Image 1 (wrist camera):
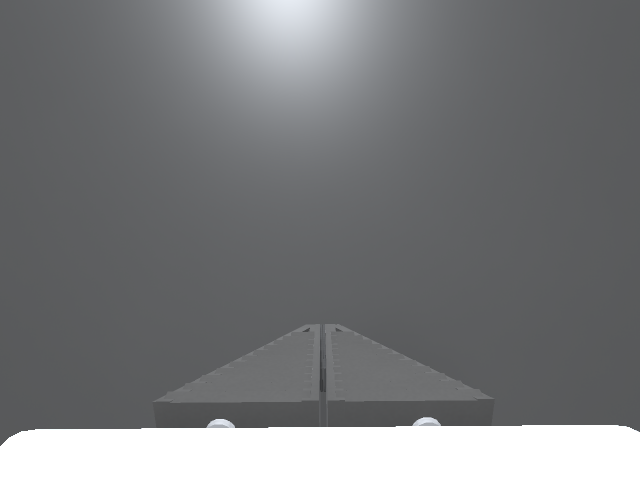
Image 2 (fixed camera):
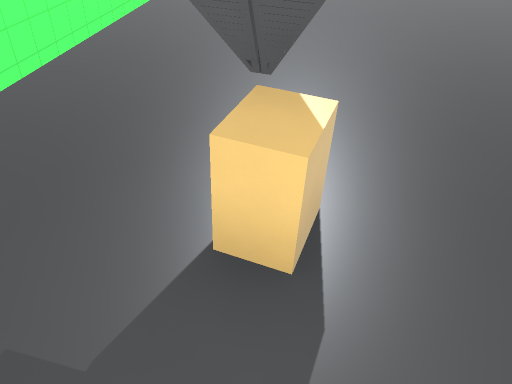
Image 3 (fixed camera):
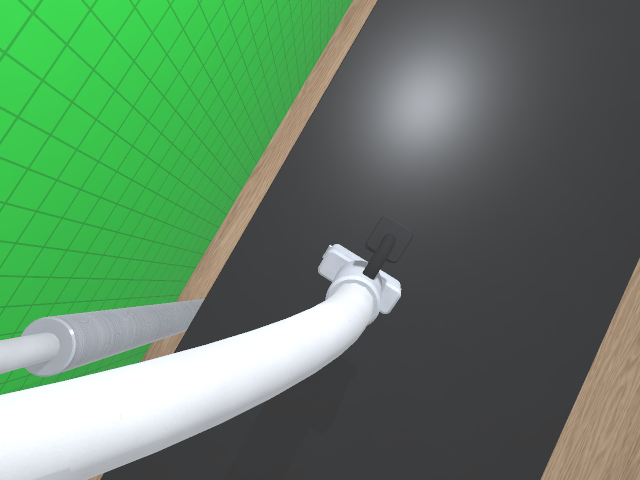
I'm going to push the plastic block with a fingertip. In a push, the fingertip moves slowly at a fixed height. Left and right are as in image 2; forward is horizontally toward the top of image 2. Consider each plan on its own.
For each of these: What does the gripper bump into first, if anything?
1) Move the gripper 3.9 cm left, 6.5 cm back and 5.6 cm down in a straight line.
The plastic block
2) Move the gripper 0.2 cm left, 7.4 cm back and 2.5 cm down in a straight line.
The plastic block
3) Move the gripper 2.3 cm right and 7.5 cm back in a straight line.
The plastic block
